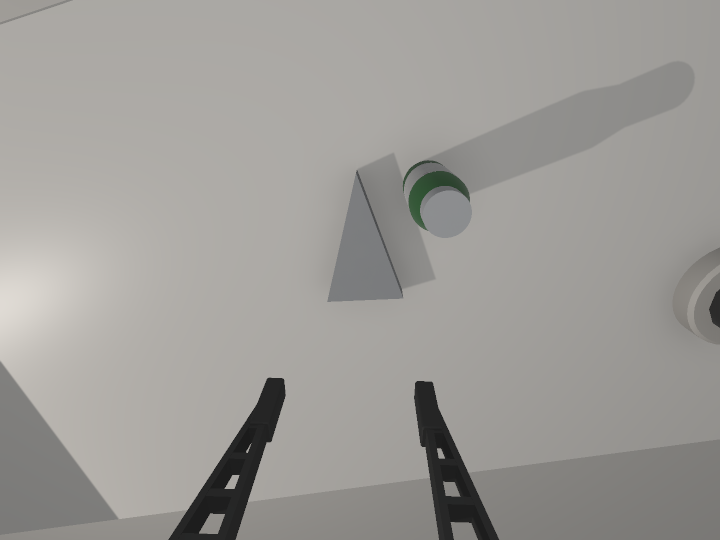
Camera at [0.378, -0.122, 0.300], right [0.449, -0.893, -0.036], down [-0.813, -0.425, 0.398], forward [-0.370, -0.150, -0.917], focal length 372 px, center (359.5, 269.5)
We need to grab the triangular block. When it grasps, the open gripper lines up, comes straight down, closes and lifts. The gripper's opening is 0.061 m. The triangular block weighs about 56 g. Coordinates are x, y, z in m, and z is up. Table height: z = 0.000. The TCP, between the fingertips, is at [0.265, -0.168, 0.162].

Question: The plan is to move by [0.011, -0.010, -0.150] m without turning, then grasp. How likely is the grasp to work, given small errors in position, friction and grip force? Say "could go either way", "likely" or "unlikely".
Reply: unlikely

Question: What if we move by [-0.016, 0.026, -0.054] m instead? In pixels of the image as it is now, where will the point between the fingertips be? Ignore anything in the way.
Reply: [305, 330]

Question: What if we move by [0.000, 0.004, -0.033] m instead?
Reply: [346, 344]

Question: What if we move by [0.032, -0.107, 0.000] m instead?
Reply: [577, 426]

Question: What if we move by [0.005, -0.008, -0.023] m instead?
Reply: [370, 356]

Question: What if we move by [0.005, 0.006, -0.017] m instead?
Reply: [345, 354]

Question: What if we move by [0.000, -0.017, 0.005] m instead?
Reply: [382, 409]

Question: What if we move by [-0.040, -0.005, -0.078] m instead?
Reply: [338, 354]
